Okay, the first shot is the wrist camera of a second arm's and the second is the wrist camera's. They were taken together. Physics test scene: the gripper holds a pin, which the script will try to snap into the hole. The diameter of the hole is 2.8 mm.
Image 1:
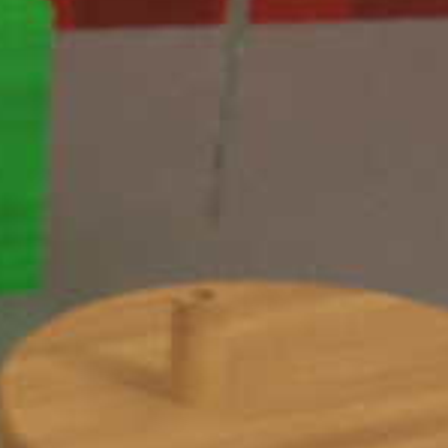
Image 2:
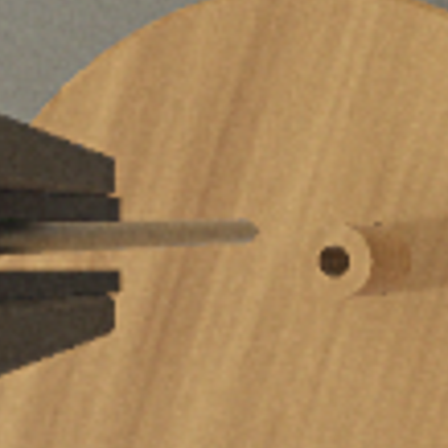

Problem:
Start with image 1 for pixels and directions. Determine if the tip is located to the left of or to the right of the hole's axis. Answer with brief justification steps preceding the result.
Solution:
Tip at (214, 233), hole at (201, 294)
Gap along the axis ≈ 9.1 mm
Pushed straight in, it lands at (208, 309)
Its miss has a component of 8.6 px to the right
Scale that way ≈ 8.86 px/mm
Offset = 8.6 / 8.86 = 1.0 mm
So: right
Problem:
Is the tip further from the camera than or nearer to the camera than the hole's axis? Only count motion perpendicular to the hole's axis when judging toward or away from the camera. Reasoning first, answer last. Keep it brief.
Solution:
Image 1: tip at (214, 233), hole at (201, 294)
Image 2: tip at (258, 230), hole at (334, 261)
Let g be the gap along the axis, d the offset away from image 1's camera, and s the offset to the right in image 1
s ≈ 1.0 mm
In image 1 it looks 6.9 mm out along the axis: 0.92 g + 0.38 d = 6.9
In image 2 it looks -2.6 mm across the axis (down is positive): 0.79 d + 0.62 s = -2.6
Solving: g = 9.2 mm, d = -4.1 mm
So: nearer
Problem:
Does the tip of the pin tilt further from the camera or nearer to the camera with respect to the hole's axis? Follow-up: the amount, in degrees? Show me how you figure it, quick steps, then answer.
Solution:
If it were straight, the pin would be seen about 69° from end-on
It's seen about 69° from end-on
Its rear end leans 69 - 69 = 0°
So: 0 degrees
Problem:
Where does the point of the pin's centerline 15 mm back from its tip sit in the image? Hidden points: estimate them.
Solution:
(228, 103)
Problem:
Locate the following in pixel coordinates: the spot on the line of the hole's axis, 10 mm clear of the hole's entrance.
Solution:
(207, 212)
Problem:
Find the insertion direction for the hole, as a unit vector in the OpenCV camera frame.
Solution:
[-0.01, 0.88, 0.48]
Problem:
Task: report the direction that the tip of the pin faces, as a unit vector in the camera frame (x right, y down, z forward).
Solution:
[-0.04, 0.88, 0.48]
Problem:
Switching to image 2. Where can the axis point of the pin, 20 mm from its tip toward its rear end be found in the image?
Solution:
(151, 234)
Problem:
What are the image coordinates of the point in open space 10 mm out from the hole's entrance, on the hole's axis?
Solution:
(294, 262)
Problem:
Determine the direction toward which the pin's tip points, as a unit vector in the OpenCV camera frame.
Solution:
[0.17, -0.01, 0.99]
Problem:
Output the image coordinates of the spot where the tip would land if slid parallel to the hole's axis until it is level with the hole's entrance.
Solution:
(296, 231)
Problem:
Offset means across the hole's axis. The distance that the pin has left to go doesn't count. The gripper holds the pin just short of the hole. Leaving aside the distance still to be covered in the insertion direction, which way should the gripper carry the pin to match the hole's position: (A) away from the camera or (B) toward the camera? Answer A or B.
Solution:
B
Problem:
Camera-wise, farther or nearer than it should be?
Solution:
Farther
